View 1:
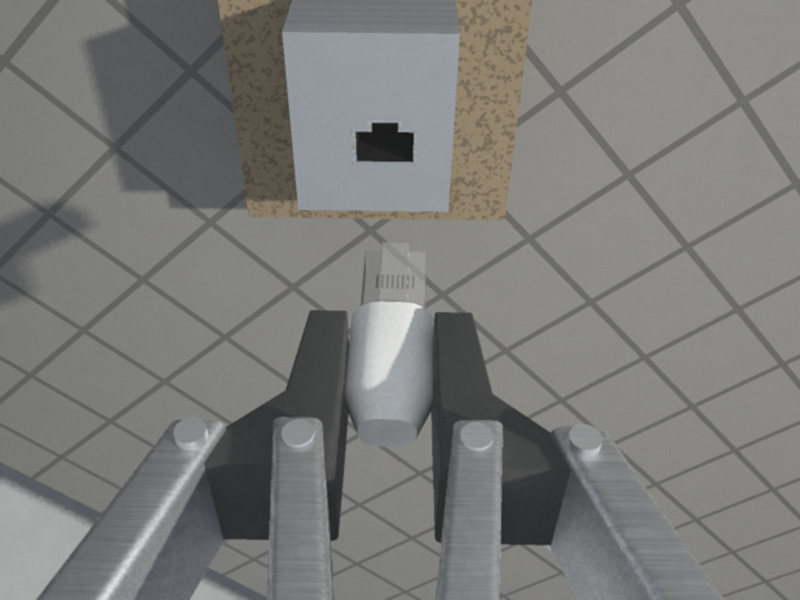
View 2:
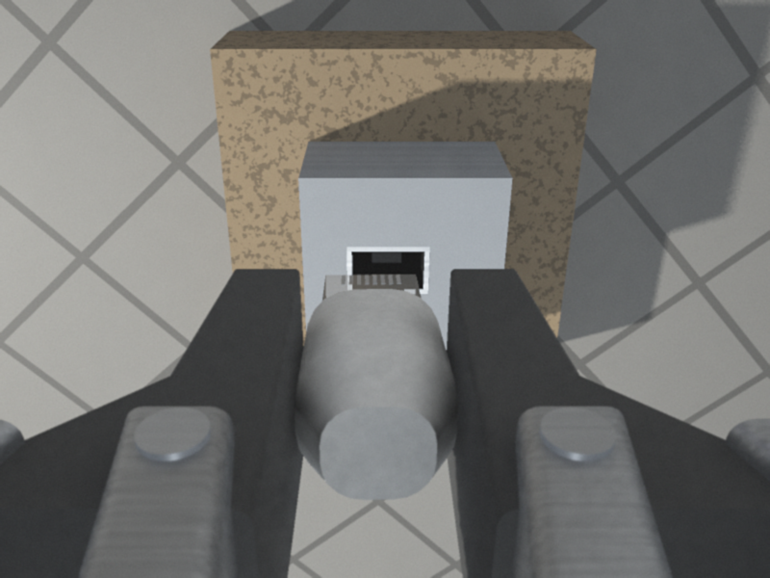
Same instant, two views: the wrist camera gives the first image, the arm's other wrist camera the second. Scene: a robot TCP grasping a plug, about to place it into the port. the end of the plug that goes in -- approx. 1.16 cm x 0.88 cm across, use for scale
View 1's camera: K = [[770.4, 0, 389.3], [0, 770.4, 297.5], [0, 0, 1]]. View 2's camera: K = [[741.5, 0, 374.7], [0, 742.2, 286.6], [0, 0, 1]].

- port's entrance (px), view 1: (384, 147)
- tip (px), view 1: (395, 261)
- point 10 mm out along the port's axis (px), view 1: (383, 172)
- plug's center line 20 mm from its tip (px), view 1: (391, 345)
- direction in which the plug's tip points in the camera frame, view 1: [0.04, -0.77, 0.64]
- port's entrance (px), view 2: (388, 270)
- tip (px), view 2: (370, 298)
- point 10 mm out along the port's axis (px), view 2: (388, 299)
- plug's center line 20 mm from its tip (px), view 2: (373, 363)
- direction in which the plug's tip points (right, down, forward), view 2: [-0.02, -0.33, 0.94]
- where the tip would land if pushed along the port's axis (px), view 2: (371, 218)
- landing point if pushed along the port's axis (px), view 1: (397, 185)
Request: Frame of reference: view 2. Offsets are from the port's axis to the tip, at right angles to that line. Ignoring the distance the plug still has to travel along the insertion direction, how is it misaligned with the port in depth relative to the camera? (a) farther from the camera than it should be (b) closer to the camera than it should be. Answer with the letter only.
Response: b
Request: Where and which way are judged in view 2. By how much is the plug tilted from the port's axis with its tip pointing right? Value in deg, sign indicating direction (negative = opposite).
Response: -1
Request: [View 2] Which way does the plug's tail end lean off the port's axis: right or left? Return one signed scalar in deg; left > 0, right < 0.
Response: -1
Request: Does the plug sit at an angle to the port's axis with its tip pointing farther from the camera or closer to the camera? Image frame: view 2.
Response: farther
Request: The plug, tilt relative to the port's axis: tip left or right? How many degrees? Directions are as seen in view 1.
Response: 1° right
